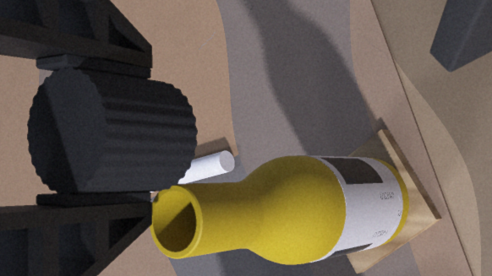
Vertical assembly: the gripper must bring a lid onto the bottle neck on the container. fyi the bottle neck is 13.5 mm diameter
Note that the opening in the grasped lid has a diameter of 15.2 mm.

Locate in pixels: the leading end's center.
[157, 136]
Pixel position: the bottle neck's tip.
[174, 221]
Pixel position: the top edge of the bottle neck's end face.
[173, 183]
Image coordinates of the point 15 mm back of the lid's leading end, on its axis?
[82, 132]
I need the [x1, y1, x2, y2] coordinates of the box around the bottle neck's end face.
[148, 184, 201, 258]
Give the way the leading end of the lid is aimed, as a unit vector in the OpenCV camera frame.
[0.49, 0.00, 0.87]
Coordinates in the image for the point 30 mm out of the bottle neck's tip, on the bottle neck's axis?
[2, 238]
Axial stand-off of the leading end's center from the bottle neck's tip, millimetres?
0 mm
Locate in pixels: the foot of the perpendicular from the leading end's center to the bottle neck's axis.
[173, 221]
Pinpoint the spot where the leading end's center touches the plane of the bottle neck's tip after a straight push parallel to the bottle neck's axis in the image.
[158, 136]
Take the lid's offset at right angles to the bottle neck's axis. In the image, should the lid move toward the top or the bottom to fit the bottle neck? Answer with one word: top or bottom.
bottom
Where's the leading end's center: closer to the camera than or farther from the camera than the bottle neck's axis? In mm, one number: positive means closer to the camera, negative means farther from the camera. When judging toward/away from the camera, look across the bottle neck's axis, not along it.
-4
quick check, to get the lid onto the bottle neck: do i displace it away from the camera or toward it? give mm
toward the camera, 4 mm
